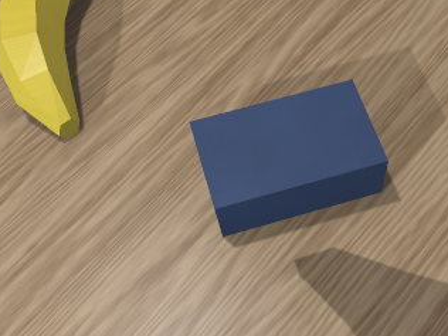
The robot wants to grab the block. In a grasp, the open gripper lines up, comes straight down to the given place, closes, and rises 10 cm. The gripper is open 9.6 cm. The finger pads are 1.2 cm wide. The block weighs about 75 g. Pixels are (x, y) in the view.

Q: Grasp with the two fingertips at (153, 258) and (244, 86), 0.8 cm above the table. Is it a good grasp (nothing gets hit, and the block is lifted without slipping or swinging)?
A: No
